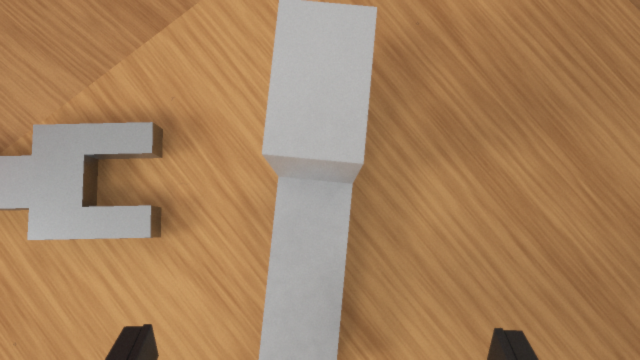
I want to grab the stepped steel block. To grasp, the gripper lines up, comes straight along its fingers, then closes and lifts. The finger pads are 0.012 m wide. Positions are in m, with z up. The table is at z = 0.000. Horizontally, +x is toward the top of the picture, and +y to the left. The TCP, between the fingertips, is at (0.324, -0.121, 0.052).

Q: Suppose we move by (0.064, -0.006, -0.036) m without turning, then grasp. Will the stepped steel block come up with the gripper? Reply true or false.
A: true
